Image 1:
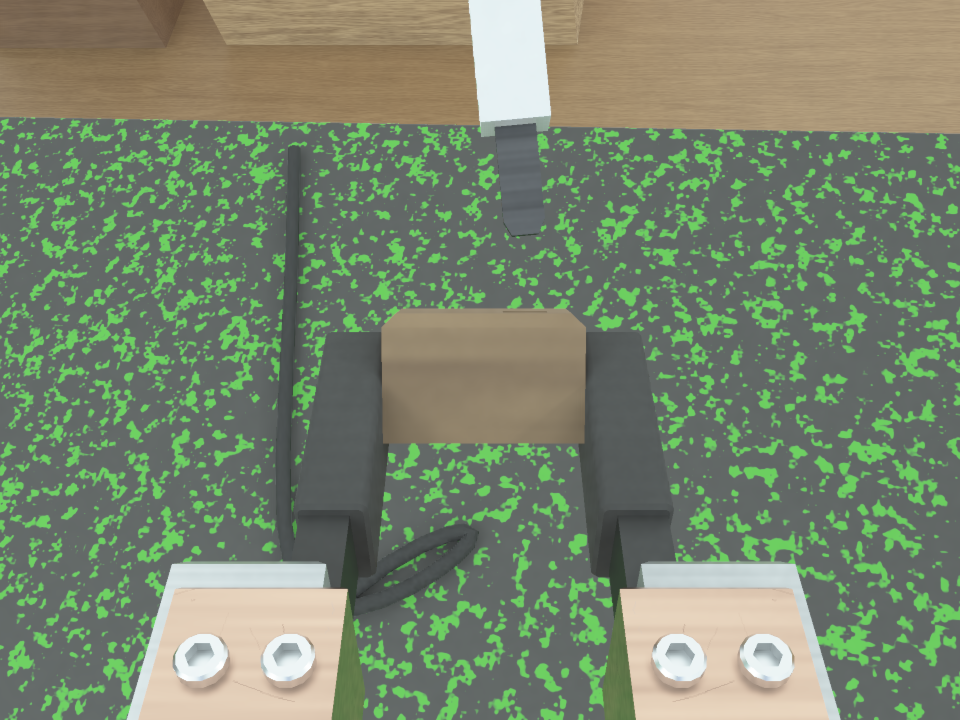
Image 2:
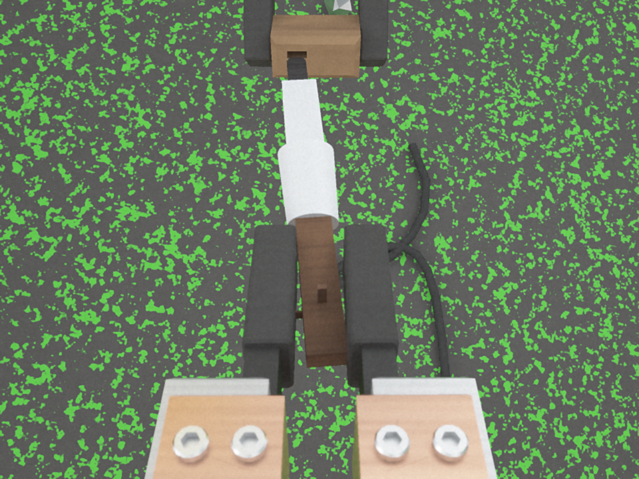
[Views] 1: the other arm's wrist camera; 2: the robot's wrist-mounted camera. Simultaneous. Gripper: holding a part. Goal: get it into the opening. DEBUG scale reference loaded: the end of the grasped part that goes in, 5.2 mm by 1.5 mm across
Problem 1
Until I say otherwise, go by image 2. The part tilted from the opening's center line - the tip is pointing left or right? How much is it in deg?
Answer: 6.1° left
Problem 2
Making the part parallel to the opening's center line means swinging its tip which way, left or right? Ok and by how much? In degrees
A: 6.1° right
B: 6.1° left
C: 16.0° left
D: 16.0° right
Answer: A
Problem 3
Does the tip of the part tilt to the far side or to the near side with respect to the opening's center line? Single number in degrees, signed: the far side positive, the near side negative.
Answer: -8.4
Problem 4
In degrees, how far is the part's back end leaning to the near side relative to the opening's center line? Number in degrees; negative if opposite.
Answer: -8.4
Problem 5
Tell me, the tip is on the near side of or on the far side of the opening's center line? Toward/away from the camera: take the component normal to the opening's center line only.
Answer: near side
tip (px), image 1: (525, 235)
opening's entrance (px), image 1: (524, 311)
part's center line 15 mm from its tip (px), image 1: (514, 117)
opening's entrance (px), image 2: (296, 54)
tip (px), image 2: (295, 58)
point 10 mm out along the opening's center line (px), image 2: (295, 71)
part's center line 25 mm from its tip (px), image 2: (302, 119)
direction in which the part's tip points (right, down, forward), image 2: [-0.09, -0.78, 0.62]
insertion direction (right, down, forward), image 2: [0.00, -0.68, 0.74]
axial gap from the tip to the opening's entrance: 10 mm
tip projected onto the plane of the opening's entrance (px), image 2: (297, 42)
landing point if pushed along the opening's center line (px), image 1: (524, 313)
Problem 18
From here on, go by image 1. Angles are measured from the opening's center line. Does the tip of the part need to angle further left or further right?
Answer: Further left
